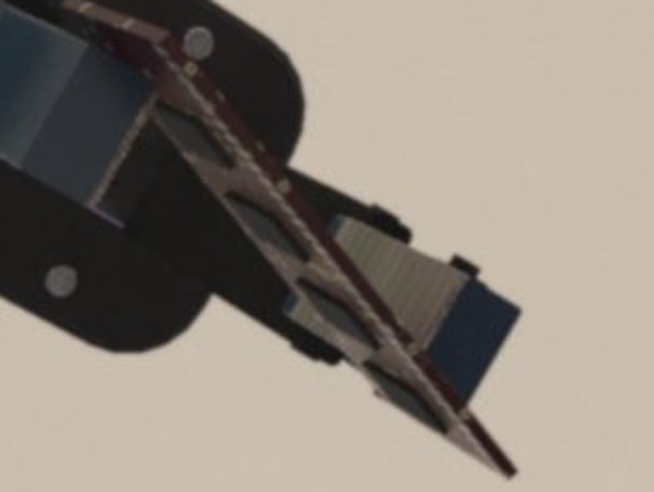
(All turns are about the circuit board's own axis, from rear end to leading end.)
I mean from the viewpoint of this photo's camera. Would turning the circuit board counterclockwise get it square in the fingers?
Yes
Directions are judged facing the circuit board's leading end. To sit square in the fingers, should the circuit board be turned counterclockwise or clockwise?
Counterclockwise
